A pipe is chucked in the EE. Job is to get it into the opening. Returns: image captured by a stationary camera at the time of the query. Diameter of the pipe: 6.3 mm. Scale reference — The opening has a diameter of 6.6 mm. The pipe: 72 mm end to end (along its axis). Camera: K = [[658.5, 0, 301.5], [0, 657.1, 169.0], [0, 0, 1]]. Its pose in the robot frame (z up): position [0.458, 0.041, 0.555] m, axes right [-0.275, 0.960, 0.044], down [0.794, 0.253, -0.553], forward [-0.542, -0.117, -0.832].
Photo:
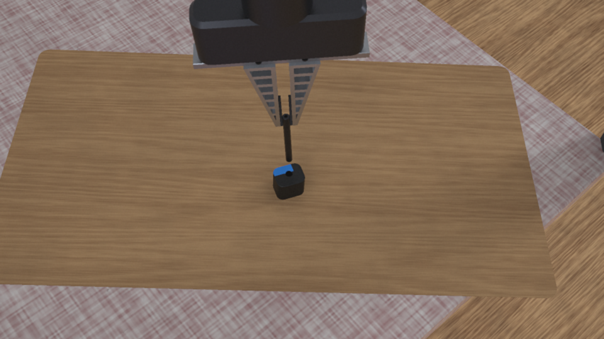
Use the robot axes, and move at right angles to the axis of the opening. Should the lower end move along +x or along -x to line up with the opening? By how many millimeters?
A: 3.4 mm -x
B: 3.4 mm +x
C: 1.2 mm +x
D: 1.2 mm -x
B

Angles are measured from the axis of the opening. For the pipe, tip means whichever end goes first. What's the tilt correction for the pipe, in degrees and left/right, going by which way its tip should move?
4° left

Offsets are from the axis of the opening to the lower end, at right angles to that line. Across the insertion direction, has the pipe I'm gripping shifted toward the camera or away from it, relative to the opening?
It has shifted away from the camera.

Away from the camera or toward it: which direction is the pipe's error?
Away from the camera.

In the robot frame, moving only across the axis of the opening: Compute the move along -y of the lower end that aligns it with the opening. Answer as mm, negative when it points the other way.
-1.3

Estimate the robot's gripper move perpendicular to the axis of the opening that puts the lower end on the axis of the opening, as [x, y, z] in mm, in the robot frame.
[3.4, 1.3, 0.0]

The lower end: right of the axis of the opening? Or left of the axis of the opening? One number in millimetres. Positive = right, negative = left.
-0.5

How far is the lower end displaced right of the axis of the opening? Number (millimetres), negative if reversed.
-0.5

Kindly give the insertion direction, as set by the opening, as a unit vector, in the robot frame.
[0.00, 0.00, -1.00]

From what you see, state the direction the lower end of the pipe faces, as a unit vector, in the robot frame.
[-0.08, 0.04, -1.00]

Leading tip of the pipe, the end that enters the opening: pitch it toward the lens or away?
Toward the lens

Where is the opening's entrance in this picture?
(288, 173)

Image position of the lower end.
(289, 159)

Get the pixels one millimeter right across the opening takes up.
1.0

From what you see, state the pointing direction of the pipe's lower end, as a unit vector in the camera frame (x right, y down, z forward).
[0.02, 0.50, 0.87]

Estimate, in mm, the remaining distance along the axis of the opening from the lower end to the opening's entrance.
18.5 mm

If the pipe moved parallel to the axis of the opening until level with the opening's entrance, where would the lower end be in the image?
(288, 170)

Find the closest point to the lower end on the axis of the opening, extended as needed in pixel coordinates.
(289, 162)

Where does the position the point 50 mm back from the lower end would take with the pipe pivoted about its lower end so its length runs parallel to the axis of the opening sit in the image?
(290, 127)
